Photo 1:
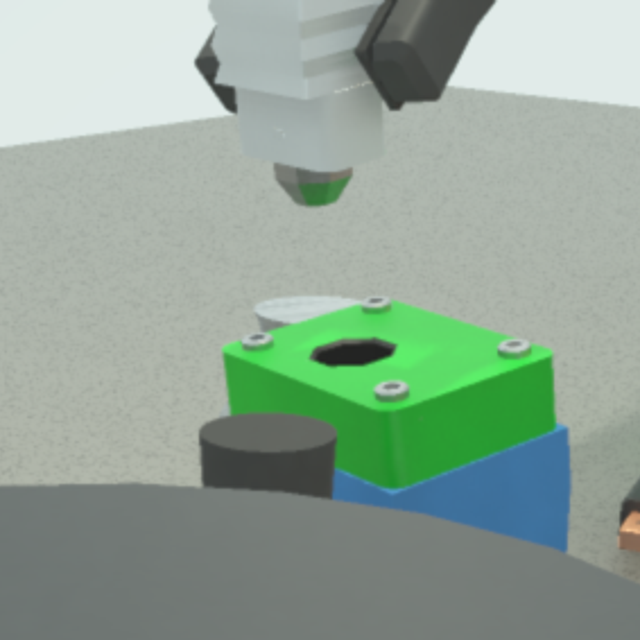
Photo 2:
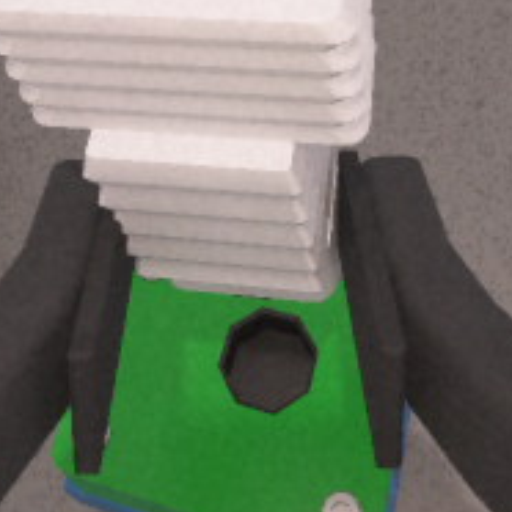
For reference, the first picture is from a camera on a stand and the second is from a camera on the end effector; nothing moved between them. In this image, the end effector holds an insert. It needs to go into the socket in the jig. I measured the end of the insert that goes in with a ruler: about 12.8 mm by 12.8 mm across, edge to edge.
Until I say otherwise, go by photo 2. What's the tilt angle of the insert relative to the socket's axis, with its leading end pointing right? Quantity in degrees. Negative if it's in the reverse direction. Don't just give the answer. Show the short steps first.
Leading end at (263, 263)
50 mm back along its center line: (198, 58)
If it were straight, that would be at (218, 62)
The difference has a component of 18.2 px left
At about 10.24 px/mm, that's 18.2 / 10.24 = 1.8 mm
Its back end leans asin(1.8 / 50) = 2° that way, so its leading end points right
So: 2

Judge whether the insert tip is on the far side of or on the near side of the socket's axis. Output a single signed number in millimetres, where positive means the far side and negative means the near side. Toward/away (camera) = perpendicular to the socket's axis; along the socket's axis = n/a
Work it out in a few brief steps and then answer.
Photo 2: leading end at (263, 263), socket at (268, 358)
Photo 1: leading end at (316, 200), socket at (353, 351)
Let g be the gap along the axis, d the offset away from photo 2's camera, and s the offset to the right in photo 2
s ≈ 2.6 mm
In photo 2 it looks 11.3 mm out along the axis: 0.3 g + 0.95 d - 0.03 s = 11.3
In photo 1 it looks 25.3 mm out along the axis: 0.95 g - 0.29 d + 0.13 s = 25.3
Solving: g = 27.3 mm, d = 3.4 mm
So: 3.4
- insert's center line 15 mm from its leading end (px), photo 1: (309, 110)
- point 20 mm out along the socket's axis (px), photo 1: (342, 239)
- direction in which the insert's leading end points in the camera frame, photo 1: [0.04, 0.90, 0.44]
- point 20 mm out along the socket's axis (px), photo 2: (256, 312)
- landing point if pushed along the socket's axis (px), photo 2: (278, 332)
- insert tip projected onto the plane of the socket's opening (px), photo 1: (331, 357)
